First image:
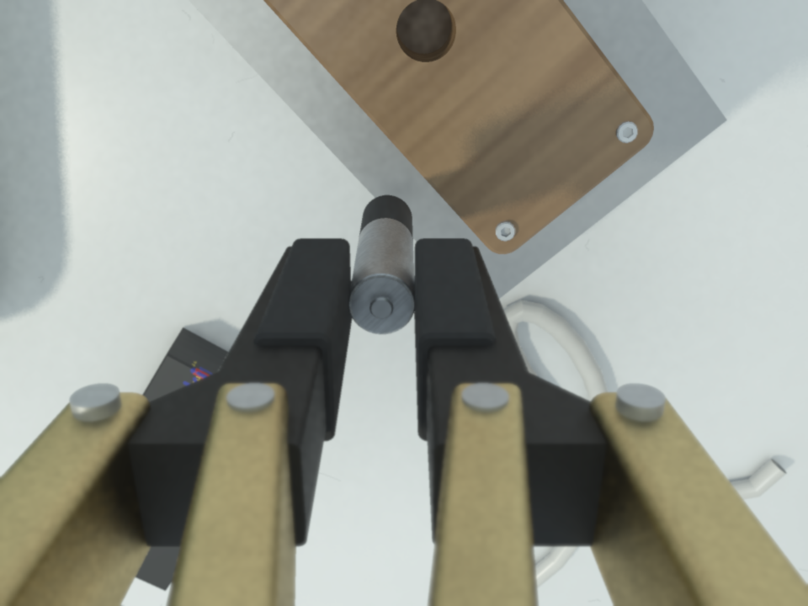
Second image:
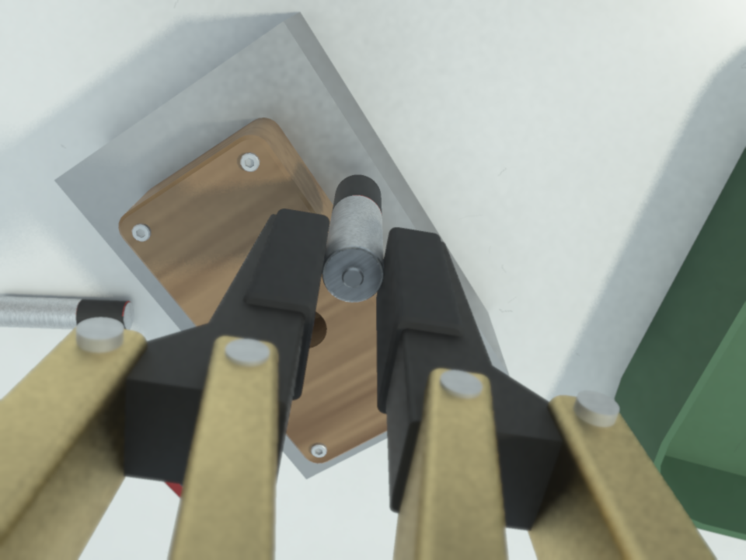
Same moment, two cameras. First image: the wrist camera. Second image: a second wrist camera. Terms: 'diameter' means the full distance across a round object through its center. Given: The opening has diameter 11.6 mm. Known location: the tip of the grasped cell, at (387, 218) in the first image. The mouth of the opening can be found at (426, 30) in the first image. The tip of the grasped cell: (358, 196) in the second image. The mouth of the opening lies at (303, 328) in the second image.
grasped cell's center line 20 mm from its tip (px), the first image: (385, 251)
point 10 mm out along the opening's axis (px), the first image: (427, 35)
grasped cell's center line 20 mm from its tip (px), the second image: (356, 226)
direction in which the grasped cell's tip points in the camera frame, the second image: [0.00, -0.41, 0.91]
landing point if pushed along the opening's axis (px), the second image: (358, 193)
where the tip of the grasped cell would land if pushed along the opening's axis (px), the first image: (387, 215)

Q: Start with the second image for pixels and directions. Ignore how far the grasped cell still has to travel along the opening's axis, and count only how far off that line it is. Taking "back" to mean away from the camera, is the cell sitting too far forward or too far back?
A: too far forward

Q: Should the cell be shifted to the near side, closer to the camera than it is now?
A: No

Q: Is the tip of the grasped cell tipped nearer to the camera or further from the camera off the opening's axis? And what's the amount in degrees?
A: 0°

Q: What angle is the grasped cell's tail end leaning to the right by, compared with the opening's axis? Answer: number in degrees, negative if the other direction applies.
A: 0
